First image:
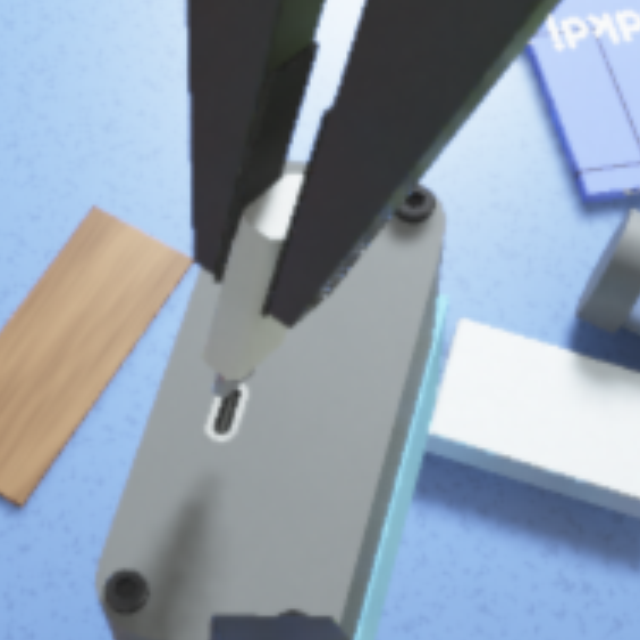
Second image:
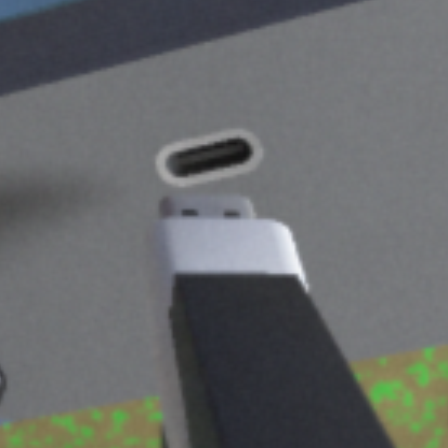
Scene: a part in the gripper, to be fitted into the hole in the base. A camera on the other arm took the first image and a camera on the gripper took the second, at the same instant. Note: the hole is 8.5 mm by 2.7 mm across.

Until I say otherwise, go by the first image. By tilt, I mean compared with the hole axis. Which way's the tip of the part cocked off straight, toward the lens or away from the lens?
Toward
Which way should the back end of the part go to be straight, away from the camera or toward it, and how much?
Toward the camera, 7 degrees.
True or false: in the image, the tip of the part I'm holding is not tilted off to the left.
False
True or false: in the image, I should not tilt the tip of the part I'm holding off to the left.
True
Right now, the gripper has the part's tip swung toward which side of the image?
Left
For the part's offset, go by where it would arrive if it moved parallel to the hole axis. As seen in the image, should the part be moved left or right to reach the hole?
Left
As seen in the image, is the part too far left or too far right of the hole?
Too far right
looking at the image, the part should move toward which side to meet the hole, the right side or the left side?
the left side
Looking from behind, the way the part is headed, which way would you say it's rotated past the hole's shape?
Clockwise.
